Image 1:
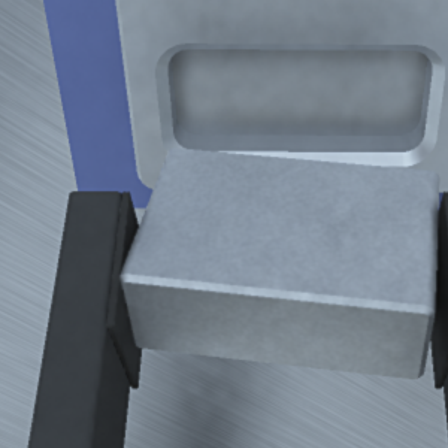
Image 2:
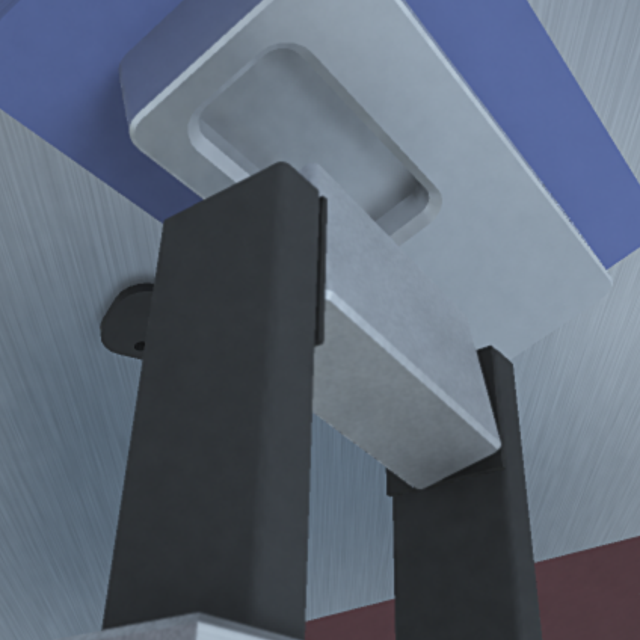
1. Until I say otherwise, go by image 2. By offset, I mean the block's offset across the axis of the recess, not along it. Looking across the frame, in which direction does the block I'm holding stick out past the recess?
To the left.

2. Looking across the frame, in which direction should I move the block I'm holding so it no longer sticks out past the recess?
To the right.

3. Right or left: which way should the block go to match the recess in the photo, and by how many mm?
Right, 1.4 mm

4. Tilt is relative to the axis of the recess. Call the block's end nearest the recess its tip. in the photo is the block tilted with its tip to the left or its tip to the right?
right

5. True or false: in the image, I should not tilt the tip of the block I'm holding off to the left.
False

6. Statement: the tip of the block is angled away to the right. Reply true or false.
true

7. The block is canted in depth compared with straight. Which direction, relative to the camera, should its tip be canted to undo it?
Toward the camera

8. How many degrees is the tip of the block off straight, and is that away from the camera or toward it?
6°, away from the camera
